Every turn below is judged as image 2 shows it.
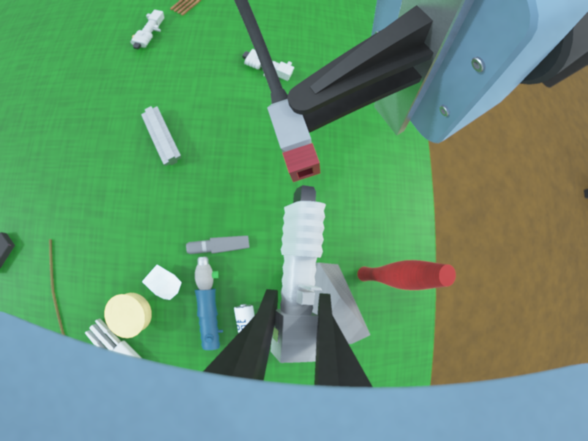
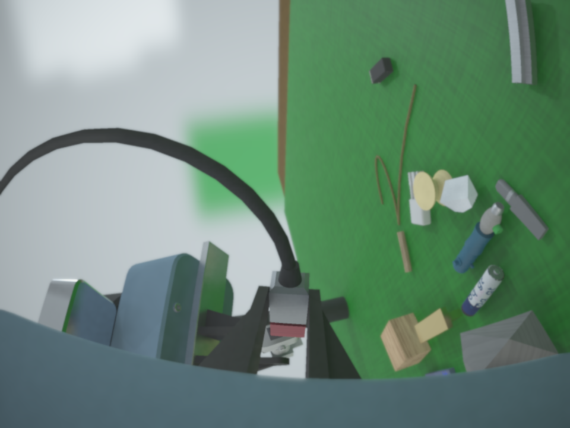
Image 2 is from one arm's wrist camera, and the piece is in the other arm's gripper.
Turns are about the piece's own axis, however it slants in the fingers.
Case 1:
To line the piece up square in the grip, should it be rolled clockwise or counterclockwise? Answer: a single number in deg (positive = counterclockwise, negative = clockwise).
-21.6
